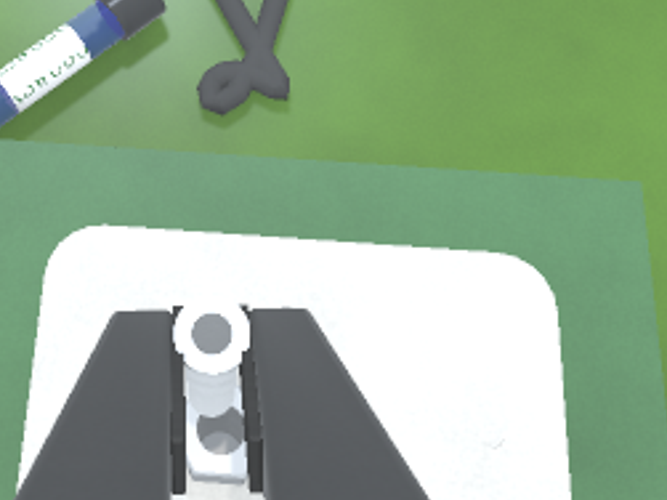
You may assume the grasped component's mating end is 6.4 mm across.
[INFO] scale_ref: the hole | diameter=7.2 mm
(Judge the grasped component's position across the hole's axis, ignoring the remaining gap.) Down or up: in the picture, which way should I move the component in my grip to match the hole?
down
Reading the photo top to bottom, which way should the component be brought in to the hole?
Toward the bottom
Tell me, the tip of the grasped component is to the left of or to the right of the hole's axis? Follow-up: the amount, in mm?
Left, 1.4 mm
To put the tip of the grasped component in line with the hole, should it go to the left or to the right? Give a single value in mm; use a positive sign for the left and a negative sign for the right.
-1.4
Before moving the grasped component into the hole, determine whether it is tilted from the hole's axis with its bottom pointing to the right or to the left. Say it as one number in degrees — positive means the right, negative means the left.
0
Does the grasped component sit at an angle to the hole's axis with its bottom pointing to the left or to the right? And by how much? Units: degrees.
0°
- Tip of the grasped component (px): (211, 392)
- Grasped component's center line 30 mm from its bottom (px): (211, 339)
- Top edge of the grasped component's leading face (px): (210, 367)
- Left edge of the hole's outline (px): (196, 429)
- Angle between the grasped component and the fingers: 41°
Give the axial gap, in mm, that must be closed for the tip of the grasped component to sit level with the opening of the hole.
Hard to tell when looking along the axis: about 6 to 27 mm. A side view would settle it.
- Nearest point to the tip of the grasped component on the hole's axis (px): (222, 404)
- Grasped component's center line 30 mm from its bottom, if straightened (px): (211, 339)
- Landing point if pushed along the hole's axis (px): (211, 417)
